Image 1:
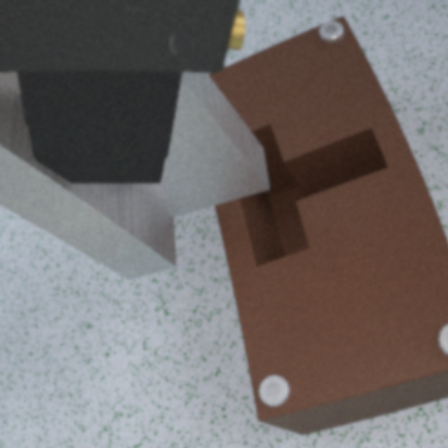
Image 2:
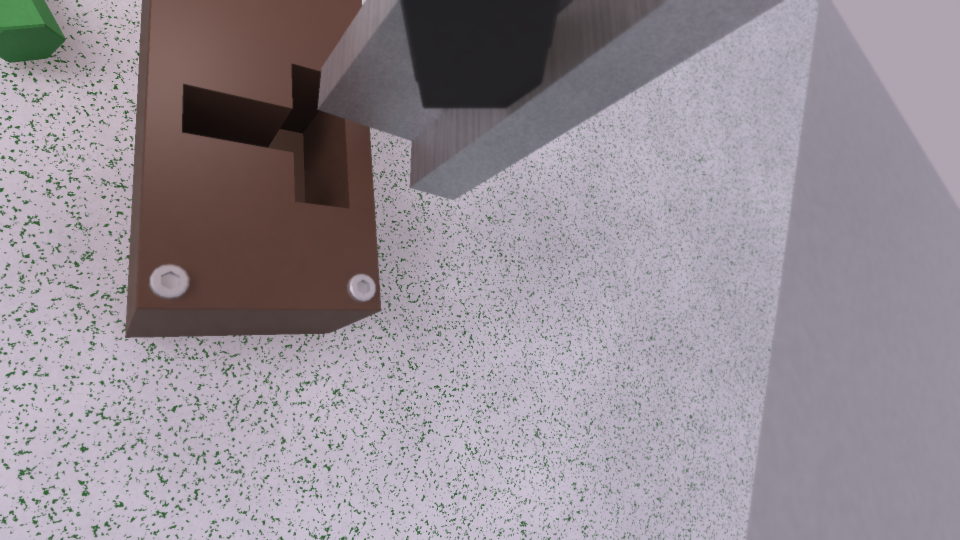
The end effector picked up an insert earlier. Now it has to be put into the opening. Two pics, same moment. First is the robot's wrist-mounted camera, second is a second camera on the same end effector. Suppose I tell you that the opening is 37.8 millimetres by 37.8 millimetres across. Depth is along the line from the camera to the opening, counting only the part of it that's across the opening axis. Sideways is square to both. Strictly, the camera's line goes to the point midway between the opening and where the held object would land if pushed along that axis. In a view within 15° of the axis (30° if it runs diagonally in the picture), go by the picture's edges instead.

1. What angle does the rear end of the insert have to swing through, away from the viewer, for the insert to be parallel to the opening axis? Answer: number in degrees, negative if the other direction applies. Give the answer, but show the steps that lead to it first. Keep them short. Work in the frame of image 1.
If it were straight, the insert would be seen about 38° from end-on
It's seen about 39° from end-on
Its rear end leans 39 - 38 = 1° away from the viewer, so its tip points toward the viewer
=> -1
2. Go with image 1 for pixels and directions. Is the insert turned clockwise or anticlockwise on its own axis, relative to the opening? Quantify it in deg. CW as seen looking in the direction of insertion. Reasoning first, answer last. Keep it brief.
Across its tip, its midline runs from (133, 213) to (263, 172)
Matched to the opening, that would run from (134, 219) to (261, 165)
So it's rolled about 6° clockwise
=> 6 degrees clockwise
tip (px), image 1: (195, 193)
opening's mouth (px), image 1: (308, 173)
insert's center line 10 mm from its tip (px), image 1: (175, 173)
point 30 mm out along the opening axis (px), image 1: (265, 105)
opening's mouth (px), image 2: (271, 125)
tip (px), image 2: (390, 116)
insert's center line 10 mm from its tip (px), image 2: (409, 97)
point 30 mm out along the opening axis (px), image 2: (312, 56)
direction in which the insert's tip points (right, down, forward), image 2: [-0.58, 0.22, 0.78]
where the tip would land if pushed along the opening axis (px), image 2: (368, 139)
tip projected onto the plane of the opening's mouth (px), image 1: (219, 215)
